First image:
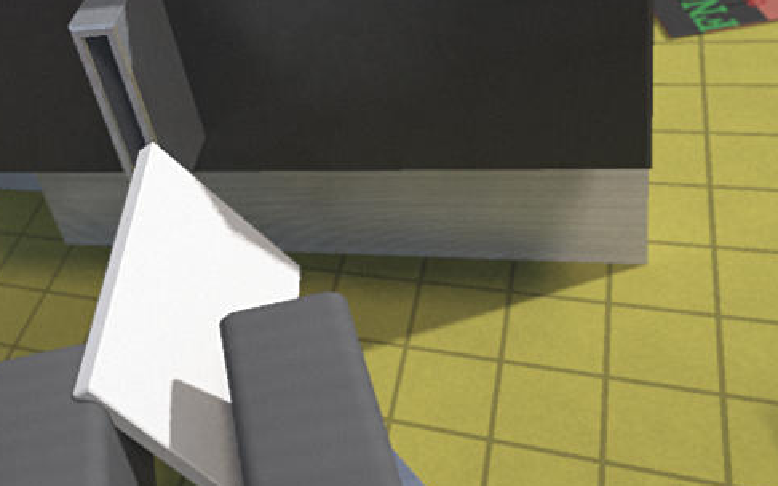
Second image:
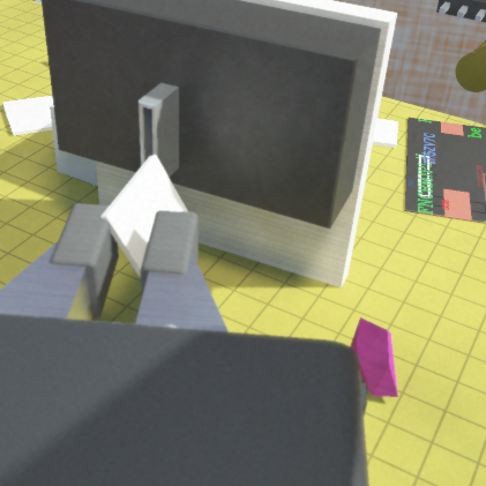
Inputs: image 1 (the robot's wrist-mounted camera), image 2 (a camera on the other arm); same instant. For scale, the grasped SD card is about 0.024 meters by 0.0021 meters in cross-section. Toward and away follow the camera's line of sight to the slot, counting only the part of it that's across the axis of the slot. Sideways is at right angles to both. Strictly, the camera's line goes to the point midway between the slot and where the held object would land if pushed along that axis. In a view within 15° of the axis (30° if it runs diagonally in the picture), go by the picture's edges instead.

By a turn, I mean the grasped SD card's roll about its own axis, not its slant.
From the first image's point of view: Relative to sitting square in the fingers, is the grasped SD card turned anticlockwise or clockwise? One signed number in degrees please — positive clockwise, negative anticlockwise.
-30
